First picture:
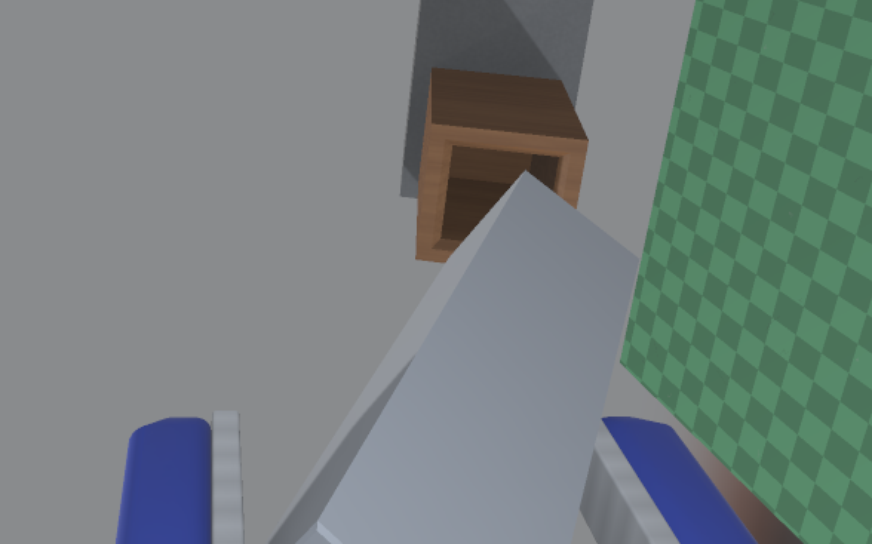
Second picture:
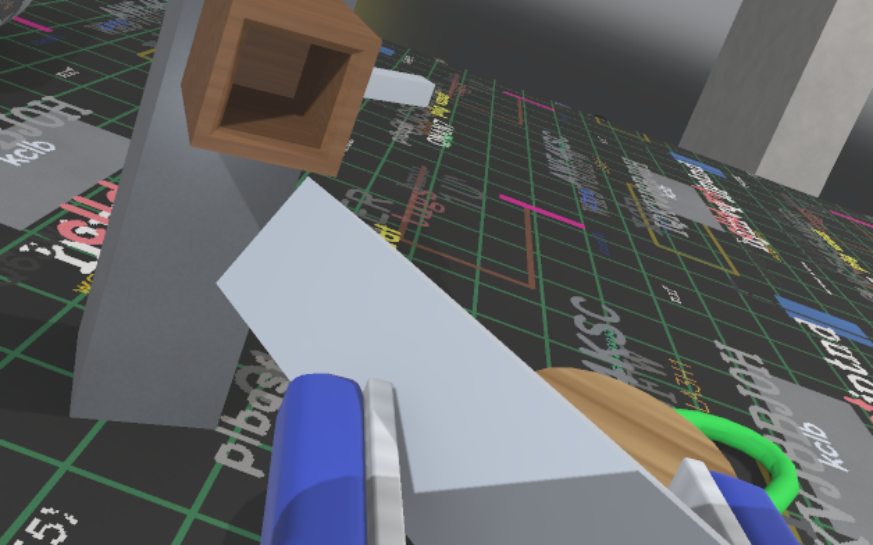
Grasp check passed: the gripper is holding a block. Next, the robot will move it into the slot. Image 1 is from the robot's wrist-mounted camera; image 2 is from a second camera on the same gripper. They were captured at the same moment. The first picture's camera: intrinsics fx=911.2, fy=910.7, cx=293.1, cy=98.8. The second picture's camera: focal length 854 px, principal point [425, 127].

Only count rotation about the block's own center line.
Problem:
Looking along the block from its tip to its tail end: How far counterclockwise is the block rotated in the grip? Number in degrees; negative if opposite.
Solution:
28
